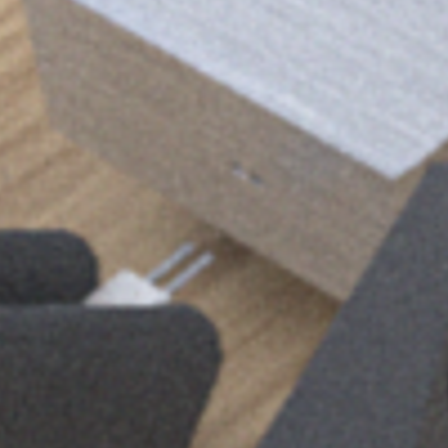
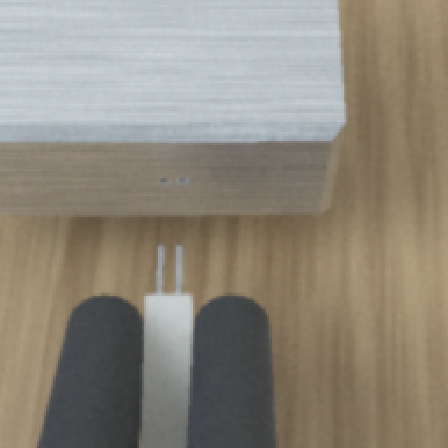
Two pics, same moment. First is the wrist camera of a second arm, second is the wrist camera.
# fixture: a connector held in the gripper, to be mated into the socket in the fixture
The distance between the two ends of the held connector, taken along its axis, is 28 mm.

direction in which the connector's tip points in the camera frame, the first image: [0.57, -0.58, 0.58]
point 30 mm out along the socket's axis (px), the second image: (167, 407)
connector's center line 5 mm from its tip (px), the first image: (166, 281)
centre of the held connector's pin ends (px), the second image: (170, 247)
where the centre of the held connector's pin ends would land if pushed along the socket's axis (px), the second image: (171, 199)

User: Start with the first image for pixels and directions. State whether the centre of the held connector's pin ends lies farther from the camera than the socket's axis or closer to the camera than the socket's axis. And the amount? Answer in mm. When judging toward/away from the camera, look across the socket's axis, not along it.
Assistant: farther, 5.1 mm
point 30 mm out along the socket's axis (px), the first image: (27, 352)
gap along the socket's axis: 7.1 mm
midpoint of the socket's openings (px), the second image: (173, 181)
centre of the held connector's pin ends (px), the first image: (201, 252)
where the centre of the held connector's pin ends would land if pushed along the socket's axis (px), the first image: (249, 212)
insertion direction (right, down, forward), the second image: [-0.01, -0.82, 0.57]
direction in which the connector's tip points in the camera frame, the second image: [-0.02, -0.82, 0.58]
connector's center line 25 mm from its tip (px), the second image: (166, 437)

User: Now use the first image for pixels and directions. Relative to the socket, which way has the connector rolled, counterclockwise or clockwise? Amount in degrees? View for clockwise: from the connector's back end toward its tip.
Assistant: Can't tell exactly from this view: somewhere between 9° clockwise and 25° counterclockwise. I'd look again from closer, or from another side.
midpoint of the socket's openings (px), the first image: (246, 173)
